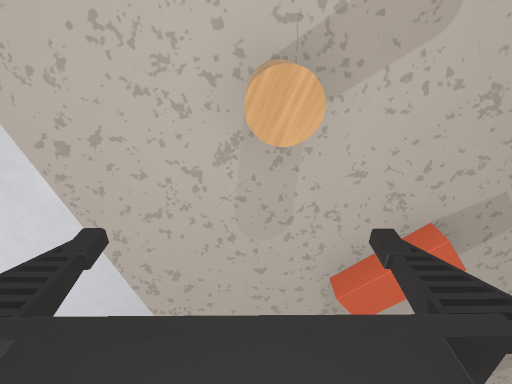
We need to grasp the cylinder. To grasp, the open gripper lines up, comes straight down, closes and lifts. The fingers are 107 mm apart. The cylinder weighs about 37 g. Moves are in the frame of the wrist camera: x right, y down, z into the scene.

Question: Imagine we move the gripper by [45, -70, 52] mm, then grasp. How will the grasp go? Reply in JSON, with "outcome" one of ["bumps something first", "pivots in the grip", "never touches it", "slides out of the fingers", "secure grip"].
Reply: {"outcome": "secure grip"}
